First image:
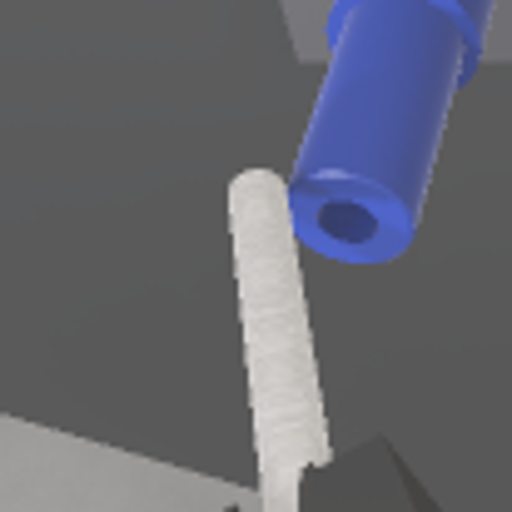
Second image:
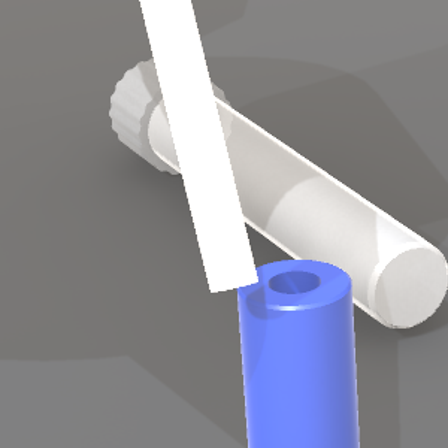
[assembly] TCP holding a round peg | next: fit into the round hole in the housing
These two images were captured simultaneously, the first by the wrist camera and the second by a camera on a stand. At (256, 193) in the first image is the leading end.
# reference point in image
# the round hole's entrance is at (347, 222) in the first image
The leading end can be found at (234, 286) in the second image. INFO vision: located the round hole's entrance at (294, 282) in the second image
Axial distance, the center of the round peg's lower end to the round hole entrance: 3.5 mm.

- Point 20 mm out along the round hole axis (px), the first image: (299, 375)
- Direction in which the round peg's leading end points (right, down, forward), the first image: [-0.11, -0.65, 0.75]
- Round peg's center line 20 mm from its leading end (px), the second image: (195, 126)
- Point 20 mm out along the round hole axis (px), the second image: (285, 135)
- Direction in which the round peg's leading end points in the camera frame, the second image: [0.21, 0.97, 0.11]
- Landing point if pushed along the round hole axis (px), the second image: (236, 312)
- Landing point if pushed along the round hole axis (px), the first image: (266, 168)
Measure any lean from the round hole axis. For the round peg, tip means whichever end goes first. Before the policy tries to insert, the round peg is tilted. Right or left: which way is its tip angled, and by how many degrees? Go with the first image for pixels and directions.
Left, 16.7 degrees
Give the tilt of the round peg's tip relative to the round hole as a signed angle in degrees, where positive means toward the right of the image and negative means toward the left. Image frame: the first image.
-16.7°
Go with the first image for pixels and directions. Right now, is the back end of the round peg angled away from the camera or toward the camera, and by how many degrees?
Toward the camera, 18.1 degrees
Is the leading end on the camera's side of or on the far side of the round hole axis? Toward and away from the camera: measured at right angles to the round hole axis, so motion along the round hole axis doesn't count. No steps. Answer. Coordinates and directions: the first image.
Camera's side
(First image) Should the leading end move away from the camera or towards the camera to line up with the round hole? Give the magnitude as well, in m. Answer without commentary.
0.0040 m away
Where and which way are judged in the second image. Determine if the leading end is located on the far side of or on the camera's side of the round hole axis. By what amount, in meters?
0.0076 m to the camera's side
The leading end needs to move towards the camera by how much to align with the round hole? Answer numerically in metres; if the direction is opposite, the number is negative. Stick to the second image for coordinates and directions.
-0.0076
